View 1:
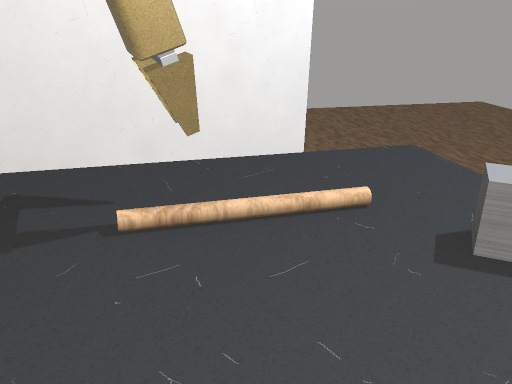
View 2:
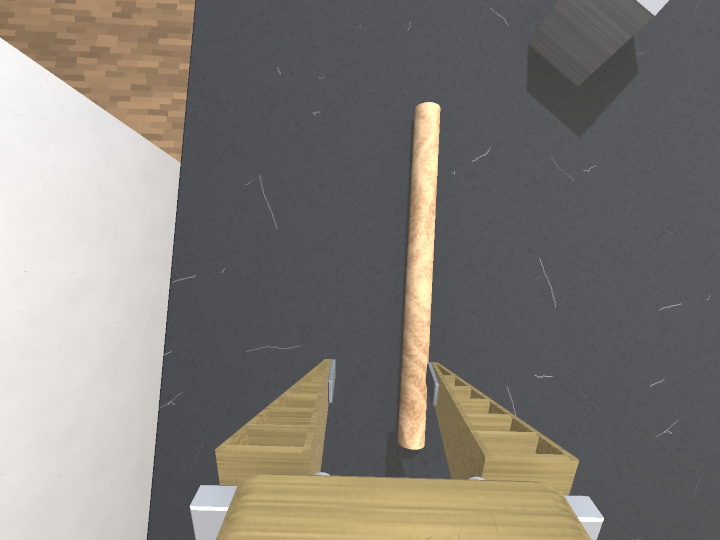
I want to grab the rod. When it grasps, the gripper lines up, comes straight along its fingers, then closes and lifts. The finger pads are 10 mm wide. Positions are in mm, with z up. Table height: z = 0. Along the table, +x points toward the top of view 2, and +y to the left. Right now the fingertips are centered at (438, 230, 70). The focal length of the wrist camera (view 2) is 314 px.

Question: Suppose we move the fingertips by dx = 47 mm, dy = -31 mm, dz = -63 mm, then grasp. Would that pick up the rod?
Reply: Yes.

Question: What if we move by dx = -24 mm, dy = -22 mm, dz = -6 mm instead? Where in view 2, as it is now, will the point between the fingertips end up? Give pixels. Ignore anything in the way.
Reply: (430, 423)

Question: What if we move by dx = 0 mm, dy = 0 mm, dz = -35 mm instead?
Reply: (376, 353)

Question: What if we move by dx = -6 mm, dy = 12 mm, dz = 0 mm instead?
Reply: (350, 385)

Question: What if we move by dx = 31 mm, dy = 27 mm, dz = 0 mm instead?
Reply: (316, 297)

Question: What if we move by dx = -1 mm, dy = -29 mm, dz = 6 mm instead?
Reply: (454, 378)

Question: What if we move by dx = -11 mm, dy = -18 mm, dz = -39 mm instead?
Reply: (409, 372)
